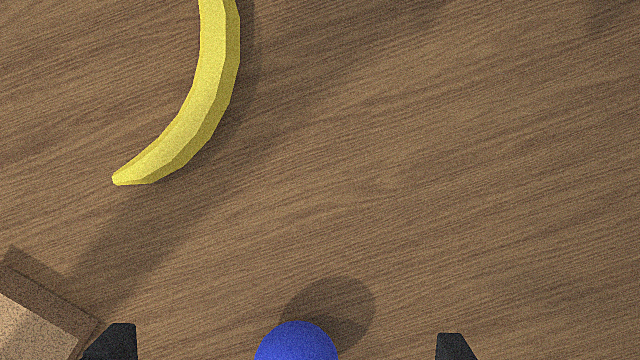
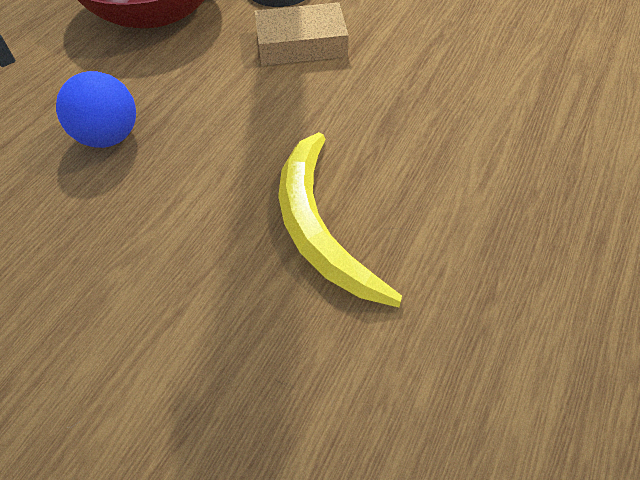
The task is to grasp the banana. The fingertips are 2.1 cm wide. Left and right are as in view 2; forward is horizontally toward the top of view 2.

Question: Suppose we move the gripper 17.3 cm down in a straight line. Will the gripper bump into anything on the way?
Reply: No
